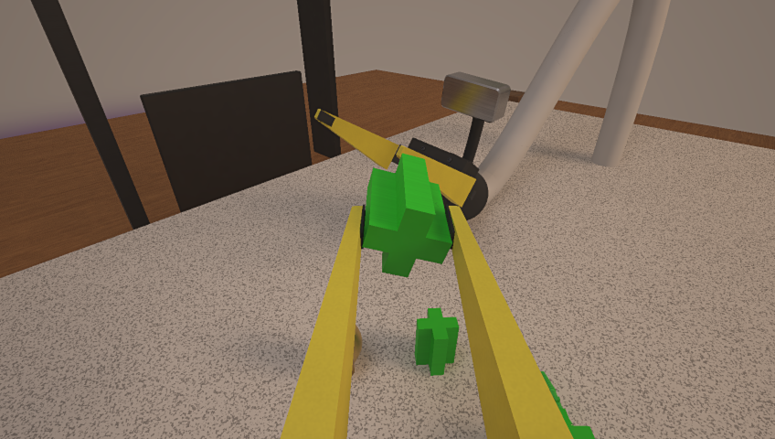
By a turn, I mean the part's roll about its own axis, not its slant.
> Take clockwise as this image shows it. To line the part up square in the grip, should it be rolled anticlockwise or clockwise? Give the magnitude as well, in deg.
16 deg anticlockwise

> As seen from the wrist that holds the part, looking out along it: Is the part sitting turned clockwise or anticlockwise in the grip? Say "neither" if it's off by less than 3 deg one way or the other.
Clockwise

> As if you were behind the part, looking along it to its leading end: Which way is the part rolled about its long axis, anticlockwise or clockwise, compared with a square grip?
Clockwise

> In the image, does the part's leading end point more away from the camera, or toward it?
Away
